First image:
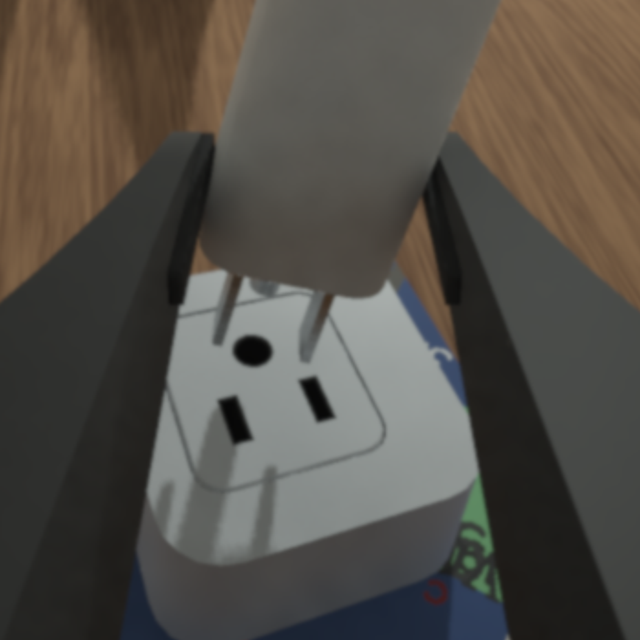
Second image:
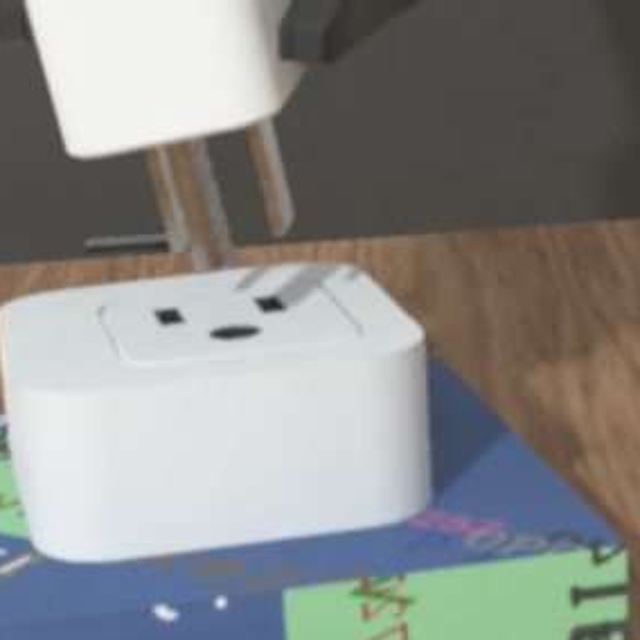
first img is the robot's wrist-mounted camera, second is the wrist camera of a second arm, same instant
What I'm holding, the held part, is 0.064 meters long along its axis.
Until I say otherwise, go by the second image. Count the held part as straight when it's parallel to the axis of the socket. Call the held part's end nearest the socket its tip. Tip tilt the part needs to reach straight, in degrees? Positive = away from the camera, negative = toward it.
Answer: -2°

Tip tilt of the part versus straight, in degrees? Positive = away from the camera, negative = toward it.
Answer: +2°

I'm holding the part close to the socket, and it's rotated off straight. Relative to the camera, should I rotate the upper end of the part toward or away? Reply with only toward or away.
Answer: away

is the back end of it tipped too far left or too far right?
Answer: left

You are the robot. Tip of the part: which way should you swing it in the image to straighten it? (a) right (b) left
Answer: b

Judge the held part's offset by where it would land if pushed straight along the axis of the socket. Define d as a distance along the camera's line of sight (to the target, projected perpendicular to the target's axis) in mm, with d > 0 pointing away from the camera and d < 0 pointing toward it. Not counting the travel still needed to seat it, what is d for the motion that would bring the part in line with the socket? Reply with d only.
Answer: 4

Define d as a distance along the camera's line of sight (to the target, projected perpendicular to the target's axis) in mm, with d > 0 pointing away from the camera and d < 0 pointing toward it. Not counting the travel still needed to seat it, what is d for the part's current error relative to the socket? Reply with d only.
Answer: -4
